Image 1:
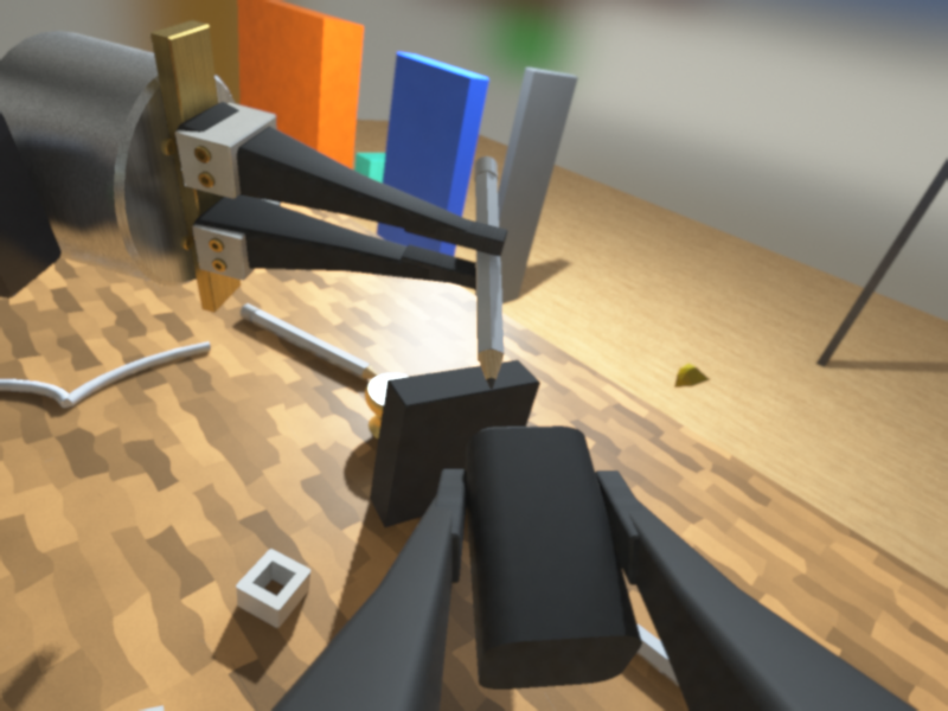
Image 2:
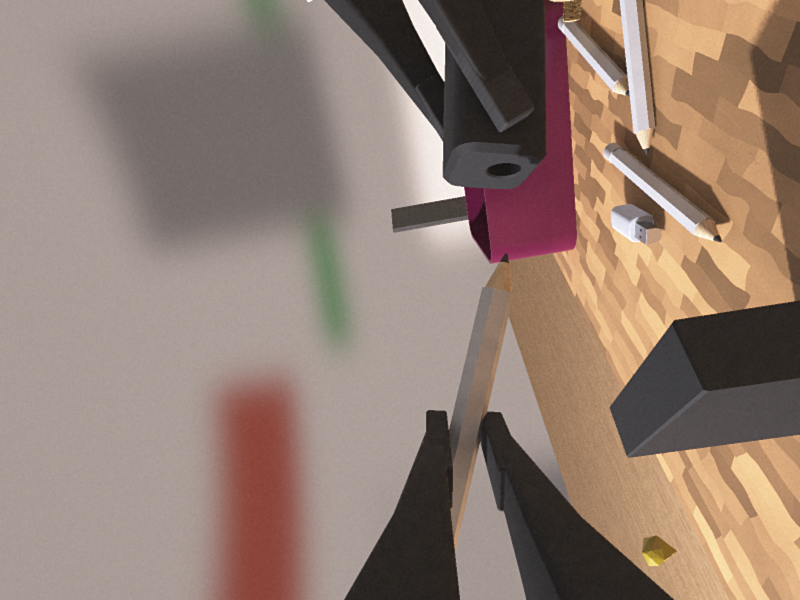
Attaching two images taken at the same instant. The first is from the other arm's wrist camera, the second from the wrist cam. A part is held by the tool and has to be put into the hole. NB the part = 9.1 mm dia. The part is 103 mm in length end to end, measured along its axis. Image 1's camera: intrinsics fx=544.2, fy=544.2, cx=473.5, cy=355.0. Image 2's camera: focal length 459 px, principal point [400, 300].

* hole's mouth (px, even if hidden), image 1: [514, 464]
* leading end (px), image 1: [491, 388]
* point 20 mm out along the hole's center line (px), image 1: [505, 404]
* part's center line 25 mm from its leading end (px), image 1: [489, 320]
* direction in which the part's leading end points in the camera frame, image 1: [0.00, 0.82, -0.57]
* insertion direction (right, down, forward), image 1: [0.07, 0.69, -0.72]
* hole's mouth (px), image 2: [503, 170]
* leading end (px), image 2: [506, 253]
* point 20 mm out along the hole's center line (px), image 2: [503, 236]
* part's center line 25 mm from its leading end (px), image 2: [486, 340]
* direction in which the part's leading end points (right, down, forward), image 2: [0.24, -0.97, 0.09]
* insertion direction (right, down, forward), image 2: [0.03, -0.99, 0.14]
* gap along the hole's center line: 26.2 mm
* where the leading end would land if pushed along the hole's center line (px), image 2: [506, 165]
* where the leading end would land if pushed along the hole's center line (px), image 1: [501, 463]
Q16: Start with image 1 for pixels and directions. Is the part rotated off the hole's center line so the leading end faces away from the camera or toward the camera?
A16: away
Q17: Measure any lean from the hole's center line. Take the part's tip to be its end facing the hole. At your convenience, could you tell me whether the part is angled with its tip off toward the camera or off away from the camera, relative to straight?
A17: Away
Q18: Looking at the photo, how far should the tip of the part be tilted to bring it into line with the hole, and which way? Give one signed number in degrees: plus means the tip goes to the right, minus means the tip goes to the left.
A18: 5°
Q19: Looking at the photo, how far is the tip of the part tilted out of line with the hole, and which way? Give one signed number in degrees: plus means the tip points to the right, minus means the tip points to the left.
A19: -5°
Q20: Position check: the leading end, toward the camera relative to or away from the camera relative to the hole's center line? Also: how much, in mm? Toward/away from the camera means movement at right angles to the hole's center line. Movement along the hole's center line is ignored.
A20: toward, 0.9 mm
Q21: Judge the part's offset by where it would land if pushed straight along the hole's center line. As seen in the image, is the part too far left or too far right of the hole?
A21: Too far left
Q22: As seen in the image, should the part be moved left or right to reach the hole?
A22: Right
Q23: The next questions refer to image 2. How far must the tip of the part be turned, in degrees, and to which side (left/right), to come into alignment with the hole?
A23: 12 degrees, left
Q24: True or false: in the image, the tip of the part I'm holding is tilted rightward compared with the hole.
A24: True
